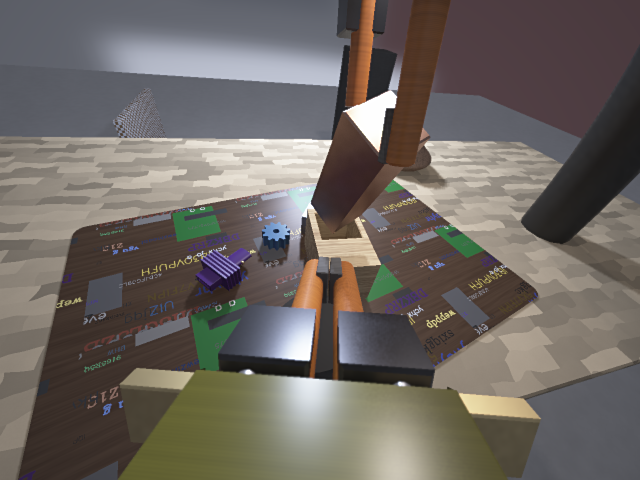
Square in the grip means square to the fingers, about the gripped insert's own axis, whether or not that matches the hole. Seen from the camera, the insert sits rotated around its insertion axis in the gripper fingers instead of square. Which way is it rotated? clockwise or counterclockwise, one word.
counterclockwise

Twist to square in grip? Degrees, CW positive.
+30°

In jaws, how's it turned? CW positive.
-30°

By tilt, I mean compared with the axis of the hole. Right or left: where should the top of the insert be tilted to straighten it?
left

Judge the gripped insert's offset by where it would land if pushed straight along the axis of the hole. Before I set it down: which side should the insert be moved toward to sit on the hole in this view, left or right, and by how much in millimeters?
Right, 4.9 millimeters

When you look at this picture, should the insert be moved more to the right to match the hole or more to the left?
right

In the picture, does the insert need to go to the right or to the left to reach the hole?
It needs to go to the right.

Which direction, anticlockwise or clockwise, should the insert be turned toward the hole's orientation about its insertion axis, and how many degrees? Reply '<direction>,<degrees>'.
clockwise,30

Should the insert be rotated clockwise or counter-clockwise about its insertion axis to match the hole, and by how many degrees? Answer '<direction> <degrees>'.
clockwise 30

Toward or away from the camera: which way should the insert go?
Away from the camera

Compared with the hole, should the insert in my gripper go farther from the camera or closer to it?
It should go farther from the camera.

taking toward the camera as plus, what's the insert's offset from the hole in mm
+4.5 mm

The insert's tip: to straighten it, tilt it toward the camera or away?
Toward, by 27°.

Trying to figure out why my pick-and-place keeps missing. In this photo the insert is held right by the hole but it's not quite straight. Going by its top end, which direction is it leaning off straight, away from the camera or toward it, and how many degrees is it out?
Toward the camera, 27°

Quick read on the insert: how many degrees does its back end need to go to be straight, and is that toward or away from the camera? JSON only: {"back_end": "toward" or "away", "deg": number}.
{"back_end": "away", "deg": 27}
